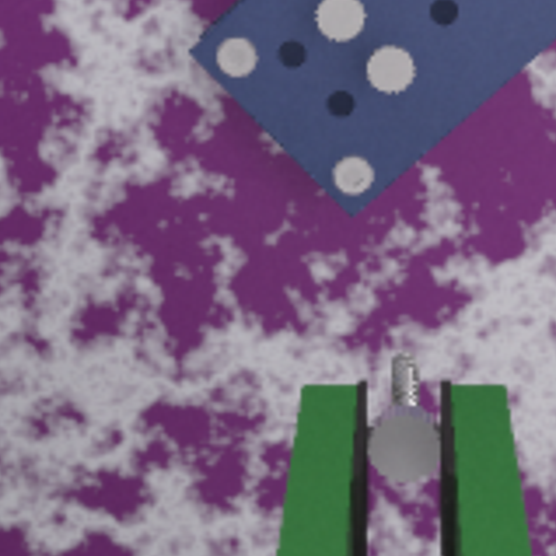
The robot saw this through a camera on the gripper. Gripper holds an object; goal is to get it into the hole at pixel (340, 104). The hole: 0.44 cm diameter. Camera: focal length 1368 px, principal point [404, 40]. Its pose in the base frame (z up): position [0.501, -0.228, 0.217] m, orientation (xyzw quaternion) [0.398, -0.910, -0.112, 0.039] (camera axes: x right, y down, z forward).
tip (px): [405, 363]
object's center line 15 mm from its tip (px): [405, 434]
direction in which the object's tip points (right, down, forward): [0.00, -0.23, 0.97]
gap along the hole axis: 69 mm
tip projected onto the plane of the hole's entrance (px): [412, 157]
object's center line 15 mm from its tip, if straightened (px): [402, 435]
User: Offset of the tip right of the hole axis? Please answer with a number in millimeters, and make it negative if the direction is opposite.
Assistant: 12
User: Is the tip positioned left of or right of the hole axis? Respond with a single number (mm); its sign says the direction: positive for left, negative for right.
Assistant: -12
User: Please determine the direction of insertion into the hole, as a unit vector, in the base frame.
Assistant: [0.00, 0.00, -1.00]
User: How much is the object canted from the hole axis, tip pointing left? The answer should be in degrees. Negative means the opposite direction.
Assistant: 1
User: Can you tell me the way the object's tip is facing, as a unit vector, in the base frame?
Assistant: [0.01, 0.02, -1.00]
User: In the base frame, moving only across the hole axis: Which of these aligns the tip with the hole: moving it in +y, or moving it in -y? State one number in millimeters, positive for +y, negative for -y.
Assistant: 2
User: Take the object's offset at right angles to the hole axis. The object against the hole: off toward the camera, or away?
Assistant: away
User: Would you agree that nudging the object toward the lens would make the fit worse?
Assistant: No
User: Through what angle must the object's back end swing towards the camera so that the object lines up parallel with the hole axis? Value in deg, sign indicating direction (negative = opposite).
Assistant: 0
